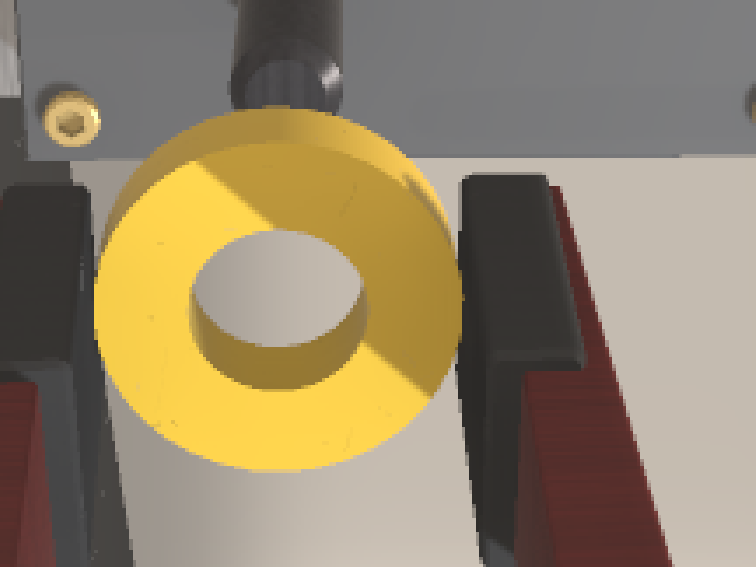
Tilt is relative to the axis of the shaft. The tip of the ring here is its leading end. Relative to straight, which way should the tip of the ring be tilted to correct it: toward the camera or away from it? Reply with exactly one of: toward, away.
toward
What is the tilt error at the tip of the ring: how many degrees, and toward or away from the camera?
3° away from the camera
